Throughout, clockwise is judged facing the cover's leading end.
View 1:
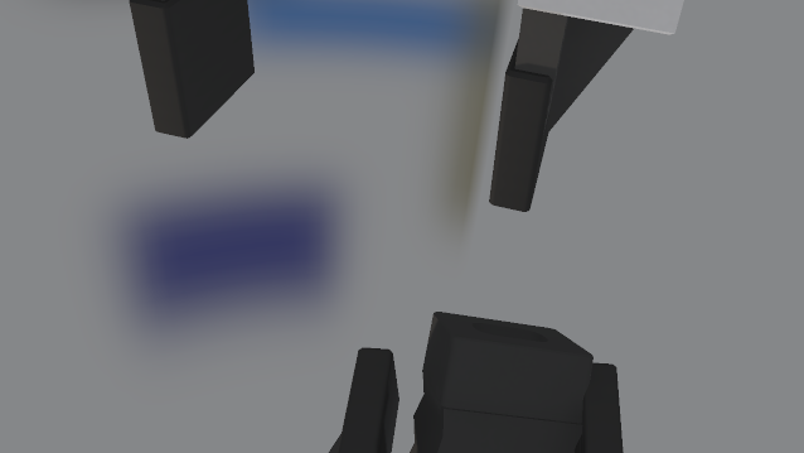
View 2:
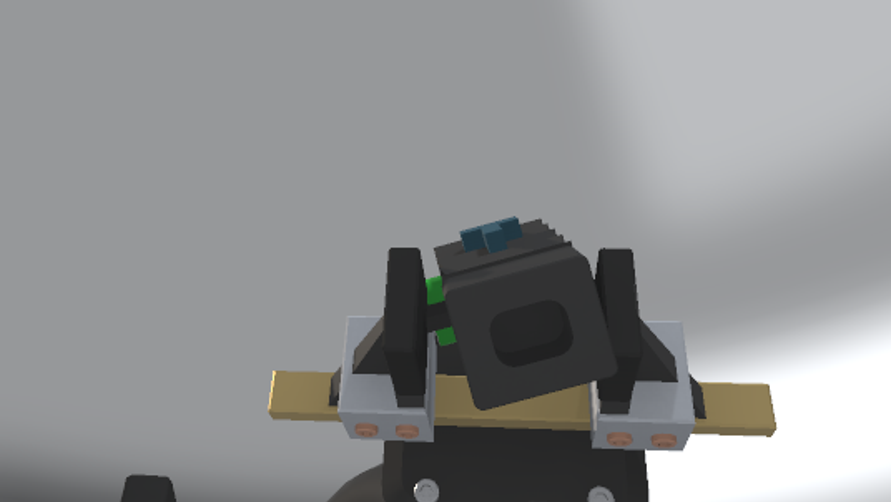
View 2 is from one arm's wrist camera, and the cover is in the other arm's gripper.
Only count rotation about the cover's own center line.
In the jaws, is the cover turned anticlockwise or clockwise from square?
Anticlockwise
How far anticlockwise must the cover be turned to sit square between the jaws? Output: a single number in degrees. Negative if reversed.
-15
